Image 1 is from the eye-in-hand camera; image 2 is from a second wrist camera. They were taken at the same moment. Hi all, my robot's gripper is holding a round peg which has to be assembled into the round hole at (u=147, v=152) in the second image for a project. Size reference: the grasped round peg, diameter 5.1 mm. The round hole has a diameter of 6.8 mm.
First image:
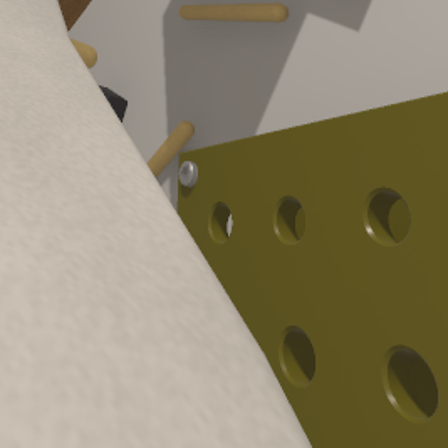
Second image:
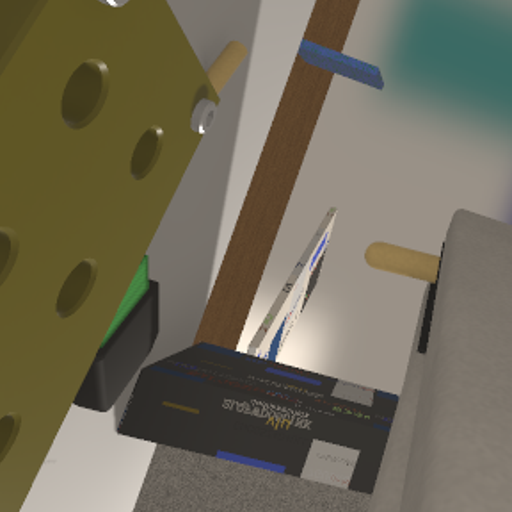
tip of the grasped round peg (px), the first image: [96, 61]
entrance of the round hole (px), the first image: [219, 222]
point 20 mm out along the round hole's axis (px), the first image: [129, 199]
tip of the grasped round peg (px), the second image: [365, 251]
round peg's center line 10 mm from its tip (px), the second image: [418, 265]
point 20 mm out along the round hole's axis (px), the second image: [295, 201]
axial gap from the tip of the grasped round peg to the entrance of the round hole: 30.3 mm
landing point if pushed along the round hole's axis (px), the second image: [196, 198]
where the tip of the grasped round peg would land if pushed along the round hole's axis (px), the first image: [219, 99]
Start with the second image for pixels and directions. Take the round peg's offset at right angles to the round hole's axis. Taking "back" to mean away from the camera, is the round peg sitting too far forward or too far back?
too far back
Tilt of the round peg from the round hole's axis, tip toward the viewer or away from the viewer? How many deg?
6 degrees toward
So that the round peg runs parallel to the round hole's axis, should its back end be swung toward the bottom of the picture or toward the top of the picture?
down
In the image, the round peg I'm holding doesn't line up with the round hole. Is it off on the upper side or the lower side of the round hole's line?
lower
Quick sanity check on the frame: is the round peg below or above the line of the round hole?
Below
